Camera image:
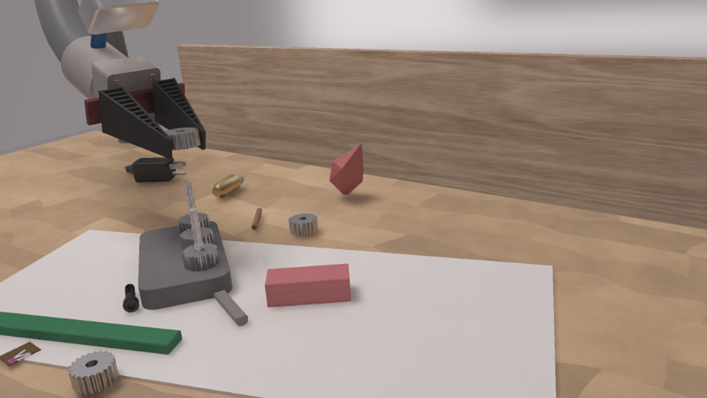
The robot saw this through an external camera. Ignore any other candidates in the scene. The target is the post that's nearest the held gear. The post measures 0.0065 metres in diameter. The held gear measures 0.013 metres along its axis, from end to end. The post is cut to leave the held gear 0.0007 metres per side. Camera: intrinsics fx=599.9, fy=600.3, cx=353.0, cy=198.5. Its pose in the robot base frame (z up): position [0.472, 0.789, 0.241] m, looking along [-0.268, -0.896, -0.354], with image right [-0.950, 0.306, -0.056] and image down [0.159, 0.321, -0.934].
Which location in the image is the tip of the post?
(189, 194)

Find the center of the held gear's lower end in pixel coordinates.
(182, 146)

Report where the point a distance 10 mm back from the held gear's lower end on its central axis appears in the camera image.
(181, 134)

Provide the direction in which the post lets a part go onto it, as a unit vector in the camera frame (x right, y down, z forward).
[0.06, 0.93, 0.35]

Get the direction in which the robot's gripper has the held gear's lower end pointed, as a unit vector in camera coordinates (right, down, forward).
[0.06, 0.95, 0.32]

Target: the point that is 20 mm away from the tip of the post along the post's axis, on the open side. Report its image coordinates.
(186, 172)

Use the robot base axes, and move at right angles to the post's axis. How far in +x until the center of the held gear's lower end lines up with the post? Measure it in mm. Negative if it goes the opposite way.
0.7

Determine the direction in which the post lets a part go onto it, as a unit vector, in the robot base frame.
[0.00, 0.00, -1.00]

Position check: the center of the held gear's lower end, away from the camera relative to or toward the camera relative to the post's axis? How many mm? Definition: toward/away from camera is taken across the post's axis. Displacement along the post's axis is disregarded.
Hard to tell from this view: somewhere between 9.0 mm toward and 3.0 mm away. A closer look or another angle would help.

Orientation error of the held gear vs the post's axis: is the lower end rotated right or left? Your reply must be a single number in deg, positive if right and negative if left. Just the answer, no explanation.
0

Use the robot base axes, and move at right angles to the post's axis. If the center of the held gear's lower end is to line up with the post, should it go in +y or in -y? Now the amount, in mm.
Hard to tell from this view: probably between 4.0 mm -y and 8.0 mm +y. A closer look or another angle would help.
